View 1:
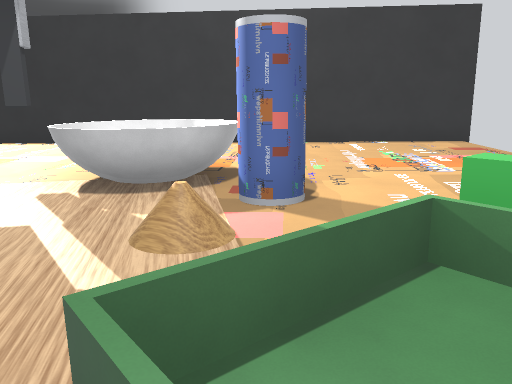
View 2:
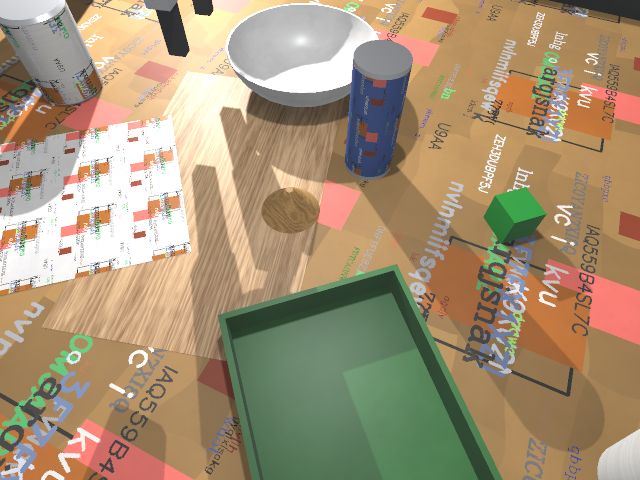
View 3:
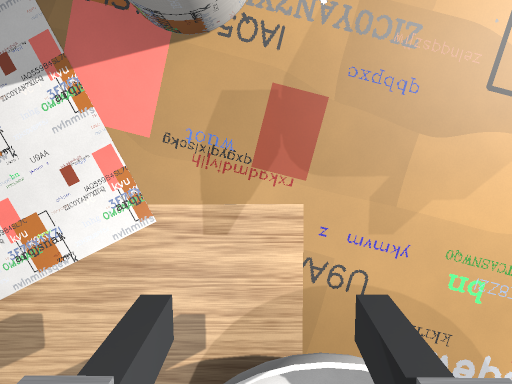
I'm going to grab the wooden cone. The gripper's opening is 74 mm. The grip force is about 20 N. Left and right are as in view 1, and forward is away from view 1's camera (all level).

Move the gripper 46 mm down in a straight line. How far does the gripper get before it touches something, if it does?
All the way
